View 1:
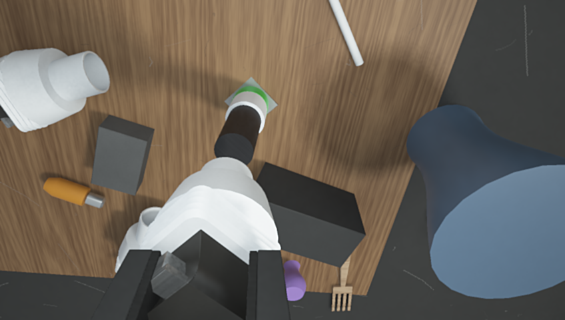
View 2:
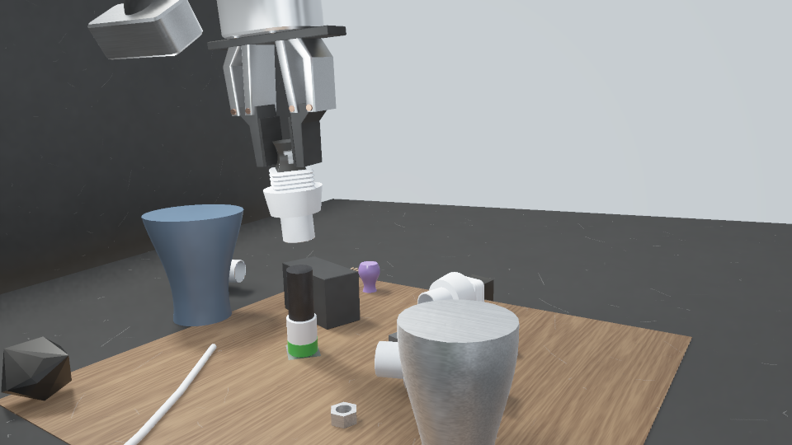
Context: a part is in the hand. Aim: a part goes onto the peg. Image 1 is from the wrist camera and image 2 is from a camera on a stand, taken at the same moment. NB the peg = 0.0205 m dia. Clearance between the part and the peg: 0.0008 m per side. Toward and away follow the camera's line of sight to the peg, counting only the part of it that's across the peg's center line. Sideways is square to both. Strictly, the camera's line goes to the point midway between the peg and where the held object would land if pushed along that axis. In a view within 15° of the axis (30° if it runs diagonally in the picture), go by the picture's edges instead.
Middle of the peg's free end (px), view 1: [233, 151]
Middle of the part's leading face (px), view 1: [226, 180]
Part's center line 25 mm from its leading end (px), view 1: [220, 214]
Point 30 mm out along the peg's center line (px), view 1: [222, 182]
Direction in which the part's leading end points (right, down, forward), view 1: [-0.04, -0.48, 0.87]
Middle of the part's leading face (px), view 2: [299, 238]
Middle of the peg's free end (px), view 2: [299, 269]
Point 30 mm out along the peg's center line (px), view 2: [297, 232]
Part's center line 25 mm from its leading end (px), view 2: [295, 207]
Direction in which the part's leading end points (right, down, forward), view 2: [0.08, 0.97, 0.24]
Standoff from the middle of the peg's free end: 24.6 mm
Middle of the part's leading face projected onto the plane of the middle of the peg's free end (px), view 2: [300, 268]
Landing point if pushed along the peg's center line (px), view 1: [234, 155]

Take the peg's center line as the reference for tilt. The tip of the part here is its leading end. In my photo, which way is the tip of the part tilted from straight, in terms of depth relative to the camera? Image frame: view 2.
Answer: Toward the camera

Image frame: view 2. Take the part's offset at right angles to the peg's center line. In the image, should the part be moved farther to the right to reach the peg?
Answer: No

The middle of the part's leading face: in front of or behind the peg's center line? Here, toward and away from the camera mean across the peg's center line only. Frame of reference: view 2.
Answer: Behind

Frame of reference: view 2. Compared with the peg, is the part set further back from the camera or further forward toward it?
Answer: Further back

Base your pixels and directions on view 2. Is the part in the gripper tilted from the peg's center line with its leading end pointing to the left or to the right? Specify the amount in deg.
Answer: Right, 4.2 degrees
